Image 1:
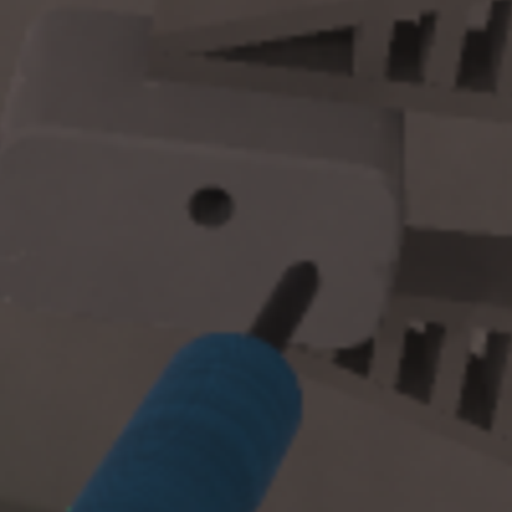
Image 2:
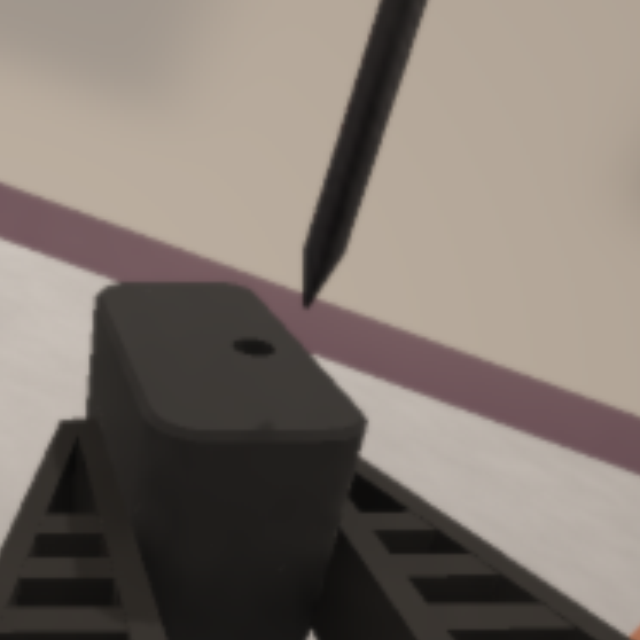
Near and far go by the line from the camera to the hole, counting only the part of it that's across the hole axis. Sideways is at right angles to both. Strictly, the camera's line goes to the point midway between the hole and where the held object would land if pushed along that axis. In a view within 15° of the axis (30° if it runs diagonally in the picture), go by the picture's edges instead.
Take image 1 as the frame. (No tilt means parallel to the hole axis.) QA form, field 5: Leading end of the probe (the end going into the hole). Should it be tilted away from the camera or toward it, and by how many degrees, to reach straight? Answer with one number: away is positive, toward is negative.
-11°

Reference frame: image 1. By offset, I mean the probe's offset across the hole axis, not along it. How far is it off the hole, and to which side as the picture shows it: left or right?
10 mm to the right

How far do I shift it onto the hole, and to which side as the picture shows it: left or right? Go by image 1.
10 mm to the left

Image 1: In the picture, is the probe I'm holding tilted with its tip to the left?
No
